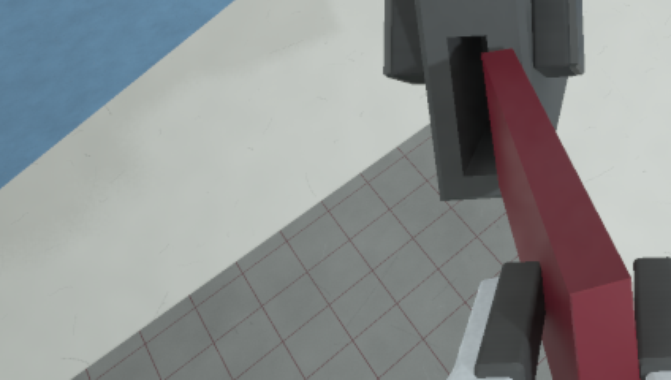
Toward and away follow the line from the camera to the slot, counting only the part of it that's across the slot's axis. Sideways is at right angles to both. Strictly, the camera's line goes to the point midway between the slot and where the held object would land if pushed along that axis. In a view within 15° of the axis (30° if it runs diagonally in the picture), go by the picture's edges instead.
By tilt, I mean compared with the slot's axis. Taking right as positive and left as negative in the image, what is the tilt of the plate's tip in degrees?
-15°
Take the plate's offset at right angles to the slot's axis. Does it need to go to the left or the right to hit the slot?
left
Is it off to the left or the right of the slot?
right
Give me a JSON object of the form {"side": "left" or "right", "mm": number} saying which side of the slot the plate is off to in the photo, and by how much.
{"side": "right", "mm": 7.3}
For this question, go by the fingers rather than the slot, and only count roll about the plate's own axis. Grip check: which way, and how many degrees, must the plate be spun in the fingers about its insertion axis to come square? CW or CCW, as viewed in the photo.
CW 3°
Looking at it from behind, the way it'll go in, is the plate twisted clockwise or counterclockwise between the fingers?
counterclockwise
